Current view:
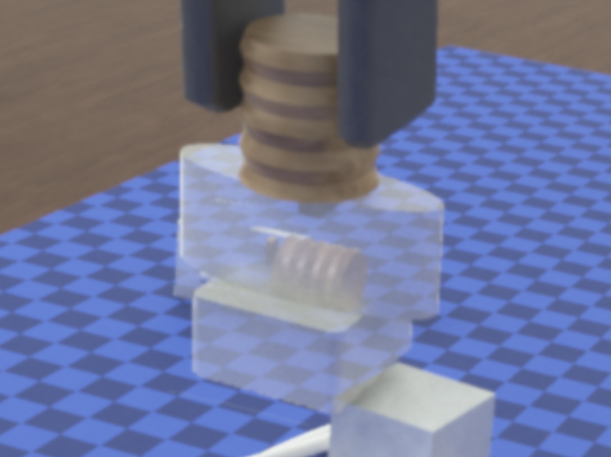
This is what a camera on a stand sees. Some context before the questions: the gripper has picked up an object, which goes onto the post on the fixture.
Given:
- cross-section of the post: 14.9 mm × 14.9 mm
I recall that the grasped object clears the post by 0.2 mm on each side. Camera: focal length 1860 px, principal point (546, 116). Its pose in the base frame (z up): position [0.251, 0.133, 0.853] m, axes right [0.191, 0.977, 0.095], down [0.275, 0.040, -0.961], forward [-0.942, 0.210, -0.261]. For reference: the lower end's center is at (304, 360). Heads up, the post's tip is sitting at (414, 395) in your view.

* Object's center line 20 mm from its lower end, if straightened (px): (314, 213)
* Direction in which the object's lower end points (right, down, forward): [-0.07, 0.94, 0.35]
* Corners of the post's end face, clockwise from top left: (332, 398), (398, 362), (495, 393), (433, 432)
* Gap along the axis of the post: 1 mm
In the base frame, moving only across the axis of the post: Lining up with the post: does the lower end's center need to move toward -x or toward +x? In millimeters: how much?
+x, 8 mm
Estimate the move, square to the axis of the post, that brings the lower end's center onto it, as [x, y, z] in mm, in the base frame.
[8.2, 13.4, 0.0]
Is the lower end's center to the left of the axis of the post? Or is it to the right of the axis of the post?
Left
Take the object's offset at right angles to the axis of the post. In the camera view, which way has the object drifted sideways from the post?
To the left
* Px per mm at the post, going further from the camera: 3.3
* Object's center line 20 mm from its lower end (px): (308, 217)
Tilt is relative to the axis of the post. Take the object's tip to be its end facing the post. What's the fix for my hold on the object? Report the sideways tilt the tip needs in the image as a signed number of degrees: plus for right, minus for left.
-2°
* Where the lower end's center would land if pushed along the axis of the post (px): (303, 368)
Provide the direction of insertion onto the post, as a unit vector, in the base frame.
[0.00, 0.00, -1.00]
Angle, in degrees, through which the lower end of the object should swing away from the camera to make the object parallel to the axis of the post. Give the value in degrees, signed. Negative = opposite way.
-5
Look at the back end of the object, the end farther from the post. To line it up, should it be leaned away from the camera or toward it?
Away
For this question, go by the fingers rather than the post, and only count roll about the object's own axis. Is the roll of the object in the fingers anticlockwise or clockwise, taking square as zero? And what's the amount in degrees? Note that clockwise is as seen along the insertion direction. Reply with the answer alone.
Anticlockwise, 4 degrees
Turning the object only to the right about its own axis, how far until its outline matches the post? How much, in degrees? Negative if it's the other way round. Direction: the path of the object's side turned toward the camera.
-7
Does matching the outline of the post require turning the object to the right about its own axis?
No
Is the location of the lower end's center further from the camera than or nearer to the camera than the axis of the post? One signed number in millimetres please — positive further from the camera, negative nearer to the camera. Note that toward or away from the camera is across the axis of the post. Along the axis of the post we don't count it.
6
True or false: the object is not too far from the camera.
False
